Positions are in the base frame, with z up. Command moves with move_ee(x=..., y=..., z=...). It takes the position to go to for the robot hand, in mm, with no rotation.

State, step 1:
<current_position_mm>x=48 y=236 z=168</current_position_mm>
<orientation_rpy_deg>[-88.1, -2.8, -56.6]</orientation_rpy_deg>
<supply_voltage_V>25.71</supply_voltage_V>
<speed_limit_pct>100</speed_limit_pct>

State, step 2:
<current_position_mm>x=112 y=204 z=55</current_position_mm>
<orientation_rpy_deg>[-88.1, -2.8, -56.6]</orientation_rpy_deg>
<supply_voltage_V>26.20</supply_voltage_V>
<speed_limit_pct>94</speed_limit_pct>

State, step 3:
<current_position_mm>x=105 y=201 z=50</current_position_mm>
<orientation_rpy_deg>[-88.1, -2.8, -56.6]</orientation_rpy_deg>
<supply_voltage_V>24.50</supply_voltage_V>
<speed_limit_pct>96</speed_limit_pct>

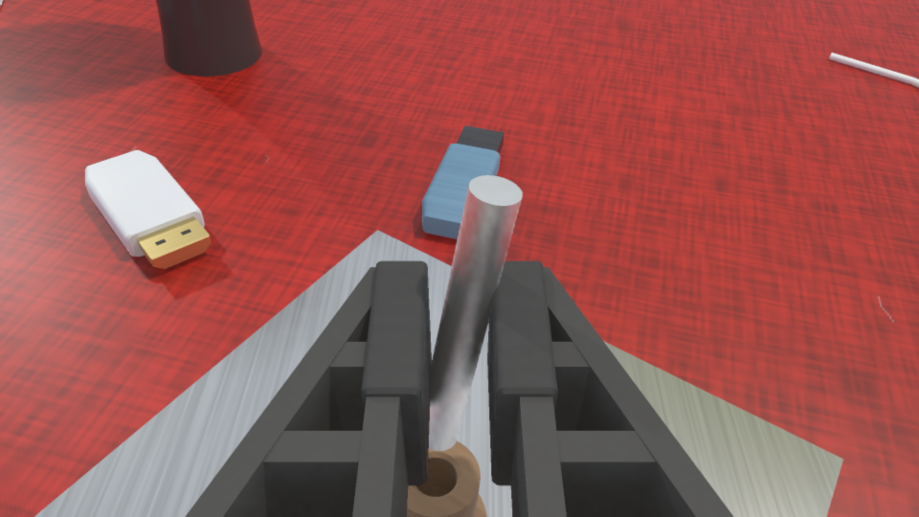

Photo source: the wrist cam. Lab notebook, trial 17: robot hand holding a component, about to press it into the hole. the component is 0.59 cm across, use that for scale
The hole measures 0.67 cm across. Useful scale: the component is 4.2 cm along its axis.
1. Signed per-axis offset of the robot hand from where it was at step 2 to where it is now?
x=-7 y=-3 z=-5

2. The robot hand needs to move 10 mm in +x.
move_ee(x=115, y=201, z=50)

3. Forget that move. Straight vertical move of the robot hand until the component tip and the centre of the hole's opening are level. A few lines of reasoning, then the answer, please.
Now at x=105 y=201 z=50
Move by x=0 y=0 z=-11
x: 105 + 0 = 105
y: 201 + 0 = 201
z: 50 - 11 = 39
So: move_ee(x=105, y=201, z=39)

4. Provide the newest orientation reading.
[-88.1, -2.8, -56.6]
